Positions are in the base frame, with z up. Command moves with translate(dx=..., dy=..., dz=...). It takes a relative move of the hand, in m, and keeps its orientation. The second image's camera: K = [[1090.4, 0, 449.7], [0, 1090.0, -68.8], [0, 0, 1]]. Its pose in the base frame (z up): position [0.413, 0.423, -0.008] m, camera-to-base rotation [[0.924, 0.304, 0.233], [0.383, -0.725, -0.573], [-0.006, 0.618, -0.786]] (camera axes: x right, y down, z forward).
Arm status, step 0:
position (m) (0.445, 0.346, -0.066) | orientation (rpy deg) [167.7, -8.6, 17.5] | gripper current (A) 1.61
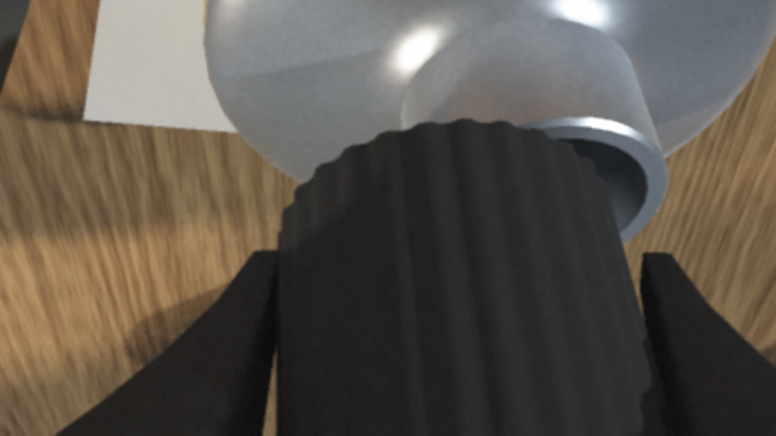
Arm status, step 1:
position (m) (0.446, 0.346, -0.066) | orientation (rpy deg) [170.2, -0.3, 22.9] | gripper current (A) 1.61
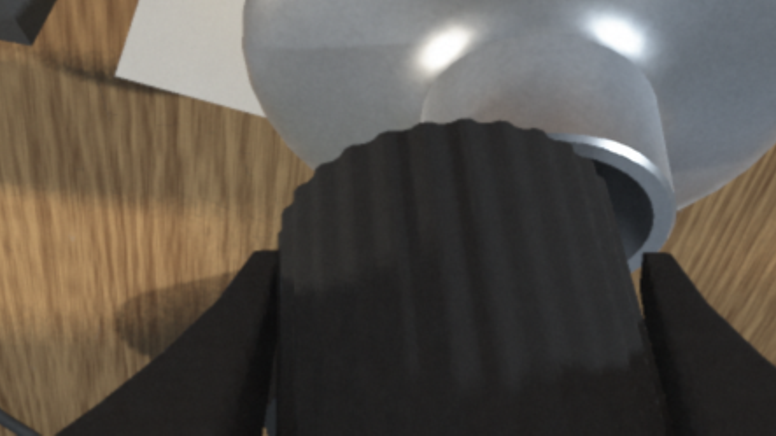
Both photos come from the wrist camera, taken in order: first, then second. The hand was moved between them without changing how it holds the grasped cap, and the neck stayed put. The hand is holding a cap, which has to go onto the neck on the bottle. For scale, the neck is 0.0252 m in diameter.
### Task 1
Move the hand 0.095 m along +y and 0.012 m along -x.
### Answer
translate(dx=-0.012, dy=0.095, dz=0.000)
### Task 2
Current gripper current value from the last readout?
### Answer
1.61 A
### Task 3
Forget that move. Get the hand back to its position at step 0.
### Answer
translate(dx=-0.001, dy=0.000, dz=0.000)
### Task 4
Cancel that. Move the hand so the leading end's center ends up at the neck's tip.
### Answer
translate(dx=0.011, dy=-0.002, dz=-0.005)
